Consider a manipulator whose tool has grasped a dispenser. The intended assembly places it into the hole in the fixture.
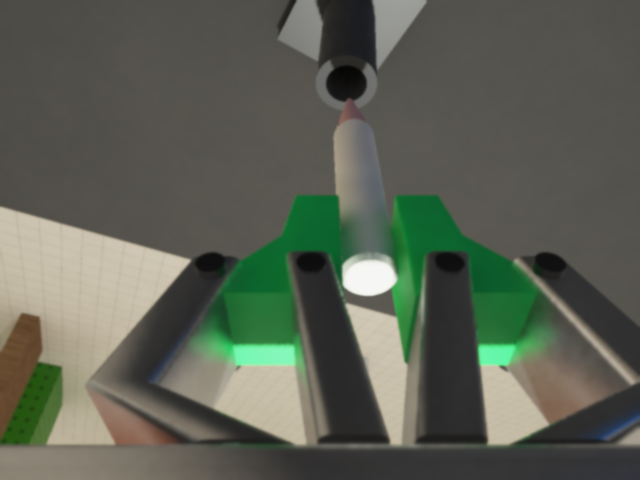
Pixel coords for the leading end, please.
[349, 101]

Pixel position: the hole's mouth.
[346, 84]

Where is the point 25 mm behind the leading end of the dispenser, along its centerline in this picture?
[354, 140]

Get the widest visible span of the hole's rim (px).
41

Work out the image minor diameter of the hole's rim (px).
37

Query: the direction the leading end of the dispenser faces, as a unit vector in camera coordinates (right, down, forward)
[0.00, -0.64, 0.77]

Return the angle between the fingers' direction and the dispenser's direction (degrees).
0

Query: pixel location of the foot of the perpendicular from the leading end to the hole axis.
[346, 89]

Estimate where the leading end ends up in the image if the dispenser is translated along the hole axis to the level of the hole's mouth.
[349, 96]

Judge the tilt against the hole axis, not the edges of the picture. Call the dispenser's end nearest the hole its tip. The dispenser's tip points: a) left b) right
a

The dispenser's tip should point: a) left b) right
b

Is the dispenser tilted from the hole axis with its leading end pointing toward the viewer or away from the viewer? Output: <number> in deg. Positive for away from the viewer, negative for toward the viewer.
10

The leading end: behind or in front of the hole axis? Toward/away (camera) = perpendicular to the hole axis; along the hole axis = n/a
Behind

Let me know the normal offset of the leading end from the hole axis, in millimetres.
4
